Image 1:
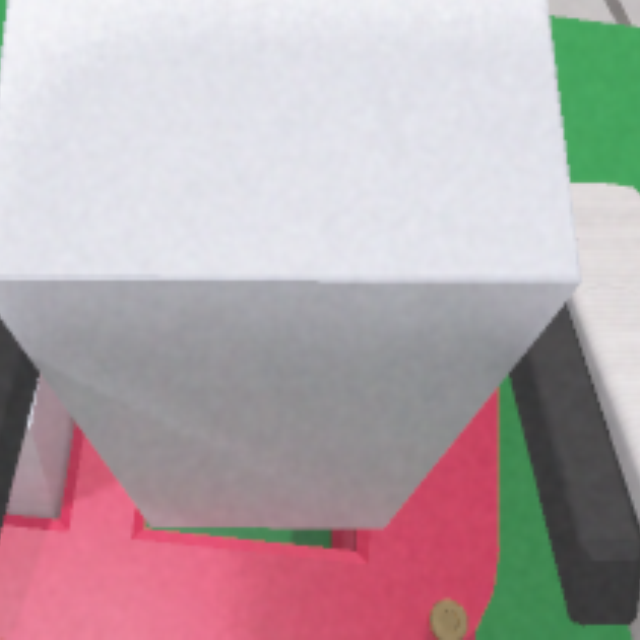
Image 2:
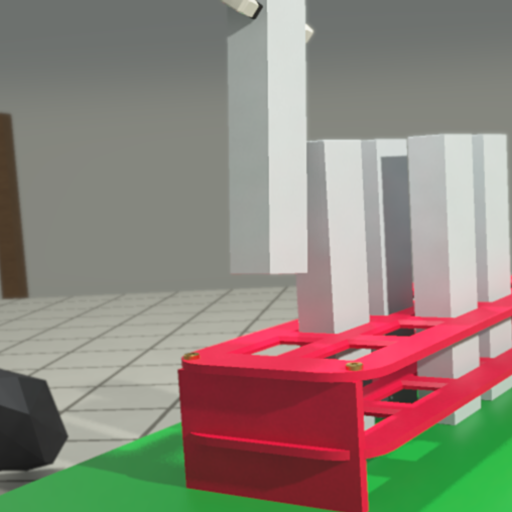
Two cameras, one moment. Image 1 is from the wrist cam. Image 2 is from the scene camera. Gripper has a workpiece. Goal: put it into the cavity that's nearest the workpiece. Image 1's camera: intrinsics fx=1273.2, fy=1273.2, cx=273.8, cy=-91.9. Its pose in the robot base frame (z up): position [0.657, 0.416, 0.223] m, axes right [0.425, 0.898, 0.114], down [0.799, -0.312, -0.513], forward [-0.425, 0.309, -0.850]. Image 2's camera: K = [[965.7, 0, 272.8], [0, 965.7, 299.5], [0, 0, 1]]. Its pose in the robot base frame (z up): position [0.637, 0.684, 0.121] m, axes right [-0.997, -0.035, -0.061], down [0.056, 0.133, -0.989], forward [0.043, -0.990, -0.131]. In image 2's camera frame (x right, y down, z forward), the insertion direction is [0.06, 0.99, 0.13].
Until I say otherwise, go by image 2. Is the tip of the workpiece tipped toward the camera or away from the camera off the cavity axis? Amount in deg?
Toward, 5°
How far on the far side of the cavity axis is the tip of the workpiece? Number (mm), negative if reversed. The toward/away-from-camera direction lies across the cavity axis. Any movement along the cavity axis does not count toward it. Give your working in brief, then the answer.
Tip at [269, 273], cavity at [277, 345]
Gap along the axis ≈ 18.5 mm
Pushed straight in, it lands at [274, 344]
Its miss has a component of 0.9 px away from the camera
Scale that way ≈ 0.68 px/mm
Offset = 0.9 / 0.68 = 1.3 mm
=> 1.3
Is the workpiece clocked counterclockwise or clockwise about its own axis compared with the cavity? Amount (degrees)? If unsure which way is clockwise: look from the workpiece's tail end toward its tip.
Counterclockwise, 5°
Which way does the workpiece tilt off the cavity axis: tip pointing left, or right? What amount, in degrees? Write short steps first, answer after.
Tip at [269, 273]
50 mm back along its center line: [267, 77]
If it were straight, that would be at [257, 75]
The difference has a component of 10.2 px right
At about 3.95 px/mm, that's 10.2 / 3.95 = 2.6 mm
Its tail end leans asin(2.6 / 50) = 3° that way, so its tip points left
=> Left, 3°
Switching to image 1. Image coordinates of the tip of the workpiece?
[268, 461]
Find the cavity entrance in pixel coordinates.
[257, 474]
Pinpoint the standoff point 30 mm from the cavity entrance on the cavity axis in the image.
[292, 427]
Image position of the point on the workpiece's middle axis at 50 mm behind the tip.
[271, 339]
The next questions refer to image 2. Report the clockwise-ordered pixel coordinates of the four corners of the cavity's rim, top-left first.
[232, 352], [279, 336], [319, 338], [274, 354]
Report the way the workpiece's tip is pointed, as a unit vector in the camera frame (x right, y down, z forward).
[0.01, 1.00, 0.04]
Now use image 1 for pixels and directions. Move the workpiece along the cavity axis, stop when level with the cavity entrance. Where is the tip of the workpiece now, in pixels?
[248, 486]
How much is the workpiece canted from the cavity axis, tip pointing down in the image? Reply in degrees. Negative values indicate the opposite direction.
0
